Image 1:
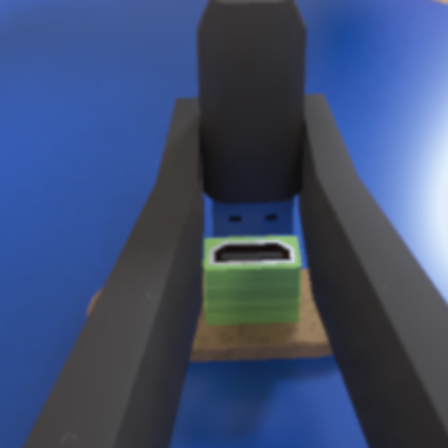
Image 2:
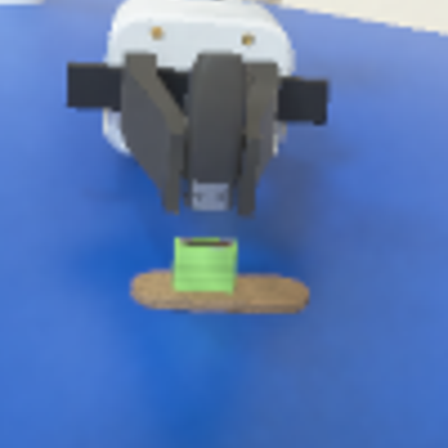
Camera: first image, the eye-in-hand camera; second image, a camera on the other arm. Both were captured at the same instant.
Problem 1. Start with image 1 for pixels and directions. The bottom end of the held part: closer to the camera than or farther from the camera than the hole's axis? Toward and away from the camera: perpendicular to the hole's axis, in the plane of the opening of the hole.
Closer

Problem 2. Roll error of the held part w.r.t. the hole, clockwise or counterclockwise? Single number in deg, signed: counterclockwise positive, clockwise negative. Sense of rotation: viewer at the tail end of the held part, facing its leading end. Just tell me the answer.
0
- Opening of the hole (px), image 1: (251, 252)
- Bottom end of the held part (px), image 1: (252, 228)
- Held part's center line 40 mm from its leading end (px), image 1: (251, 26)
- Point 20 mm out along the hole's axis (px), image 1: (252, 163)
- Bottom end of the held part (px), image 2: (208, 208)
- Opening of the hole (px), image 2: (206, 243)
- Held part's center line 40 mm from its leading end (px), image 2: (219, 73)
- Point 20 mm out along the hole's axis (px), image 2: (210, 178)
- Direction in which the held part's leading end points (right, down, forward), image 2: [-0.08, 0.96, 0.26]
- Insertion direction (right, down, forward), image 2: [-0.08, 0.96, 0.28]
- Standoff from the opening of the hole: 9 mm
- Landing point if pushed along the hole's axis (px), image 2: (205, 237)
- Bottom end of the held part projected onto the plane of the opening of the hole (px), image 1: (252, 269)

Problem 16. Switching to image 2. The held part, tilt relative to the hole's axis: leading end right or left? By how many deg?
0°
